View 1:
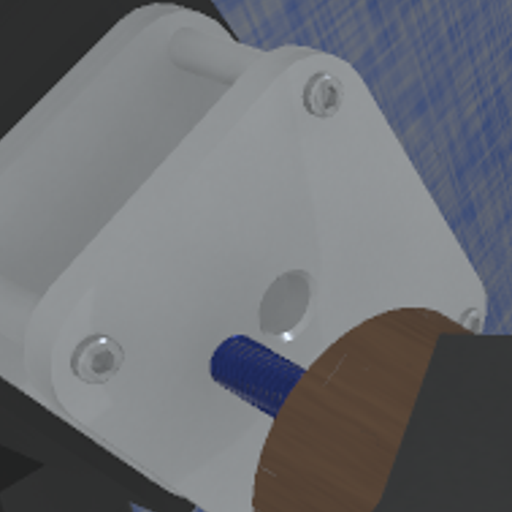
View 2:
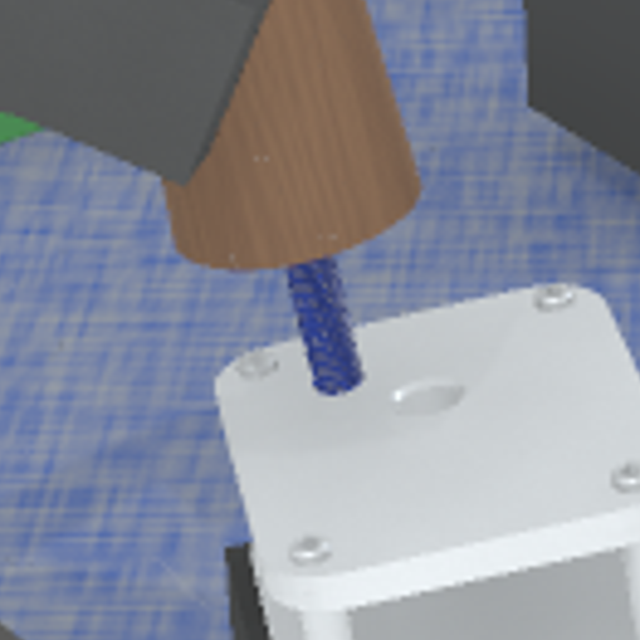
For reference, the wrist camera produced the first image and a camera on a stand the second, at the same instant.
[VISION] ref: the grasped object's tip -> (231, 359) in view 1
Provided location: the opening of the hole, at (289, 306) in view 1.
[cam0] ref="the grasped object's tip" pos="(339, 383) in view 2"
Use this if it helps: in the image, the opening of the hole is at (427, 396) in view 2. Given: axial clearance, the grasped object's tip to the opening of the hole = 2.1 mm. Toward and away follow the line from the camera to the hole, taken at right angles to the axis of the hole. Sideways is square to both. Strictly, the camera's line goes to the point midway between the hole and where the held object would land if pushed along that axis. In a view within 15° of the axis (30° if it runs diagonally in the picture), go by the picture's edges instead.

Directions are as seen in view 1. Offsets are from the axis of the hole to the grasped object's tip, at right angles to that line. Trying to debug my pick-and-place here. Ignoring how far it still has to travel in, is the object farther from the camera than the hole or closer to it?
Closer
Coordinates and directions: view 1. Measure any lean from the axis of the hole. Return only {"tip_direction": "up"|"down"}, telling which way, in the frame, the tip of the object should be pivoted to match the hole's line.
{"tip_direction": "down"}
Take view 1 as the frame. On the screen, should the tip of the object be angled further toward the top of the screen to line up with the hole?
No
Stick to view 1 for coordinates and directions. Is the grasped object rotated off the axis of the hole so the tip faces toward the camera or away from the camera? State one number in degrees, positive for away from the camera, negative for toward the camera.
2
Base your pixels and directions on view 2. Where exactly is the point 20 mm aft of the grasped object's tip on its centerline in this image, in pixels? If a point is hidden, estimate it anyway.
(301, 227)
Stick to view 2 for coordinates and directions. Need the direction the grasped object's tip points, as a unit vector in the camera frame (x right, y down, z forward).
[0.23, 0.87, 0.44]
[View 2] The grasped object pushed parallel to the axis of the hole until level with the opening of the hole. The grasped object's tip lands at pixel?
(343, 399)
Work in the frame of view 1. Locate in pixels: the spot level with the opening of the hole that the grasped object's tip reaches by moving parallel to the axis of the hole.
(218, 352)
